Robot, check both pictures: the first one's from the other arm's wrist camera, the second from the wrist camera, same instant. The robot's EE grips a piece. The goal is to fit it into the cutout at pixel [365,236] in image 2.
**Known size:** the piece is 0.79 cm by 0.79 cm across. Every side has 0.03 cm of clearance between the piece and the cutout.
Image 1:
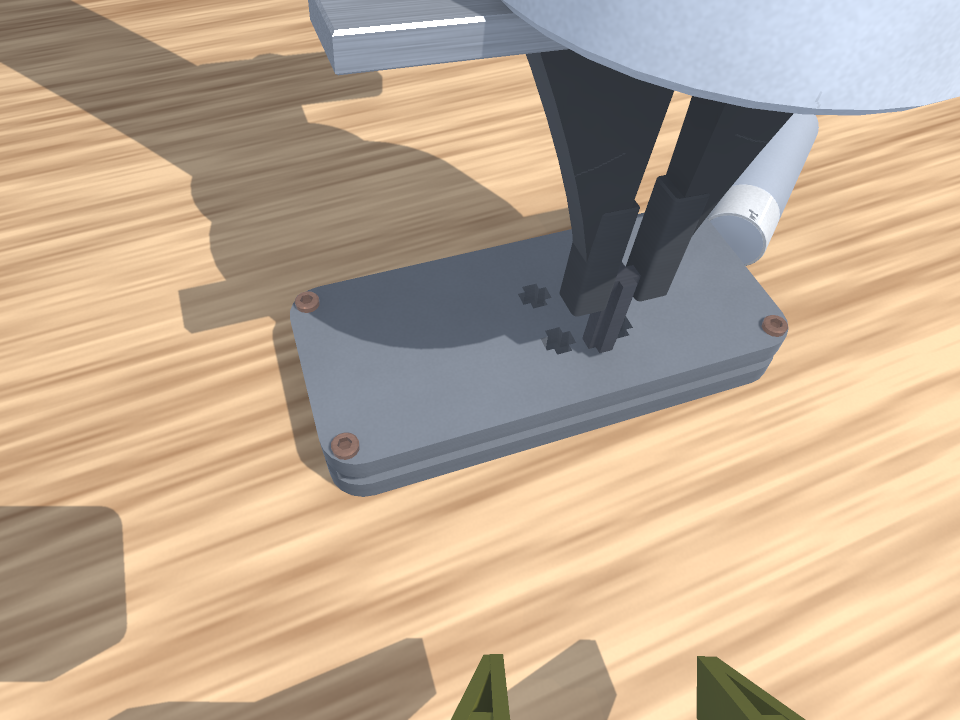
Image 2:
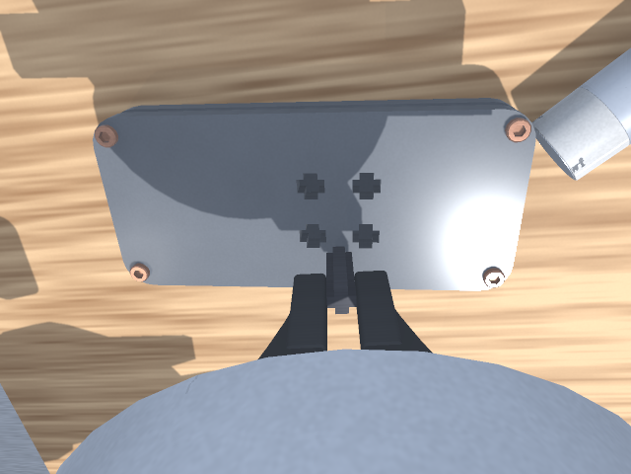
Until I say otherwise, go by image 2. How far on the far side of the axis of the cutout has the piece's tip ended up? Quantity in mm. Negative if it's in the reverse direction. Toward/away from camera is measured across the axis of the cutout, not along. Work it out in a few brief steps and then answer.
Image 2: tip at (339,257), cutout at (365,236)
Image 1: tip at (598,340), cutout at (615,325)
Let g be the gap along the axis, d the offset away from image 2's camera, and s the offset to the right in image 2
s ≈ -8.0 mm
In image 2 it looks 6.4 mm out along the axis: 0.45 g + 0.89 d + 0.06 s = 6.4
In image 1 it looks -4.8 mm out along the axis: 0.66 g - 0.61 d + 0.44 s = -4.8
Solving: g = 3.5 mm, d = 5.9 mm
Answer: +5.9

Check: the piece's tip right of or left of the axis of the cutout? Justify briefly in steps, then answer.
Tip at (339,257), cutout at (365,236)
Gap along the axis ≈ 3.6 mm
Pushed straight in, it lands at (339,252)
Its miss has a component of 25.3 px left
Scale that way ≈ 3.15 px/mm
Offset = 25.3 / 3.15 = 8.0 mm
Answer: Left
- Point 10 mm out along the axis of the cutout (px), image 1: (622,300)
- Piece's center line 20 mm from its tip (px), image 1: (617,286)
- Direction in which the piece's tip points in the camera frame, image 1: [-0.09, 0.62, 0.78]
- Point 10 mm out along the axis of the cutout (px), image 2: (366,251)
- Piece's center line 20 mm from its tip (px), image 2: (341,293)
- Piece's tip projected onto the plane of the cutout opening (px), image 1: (596,348)
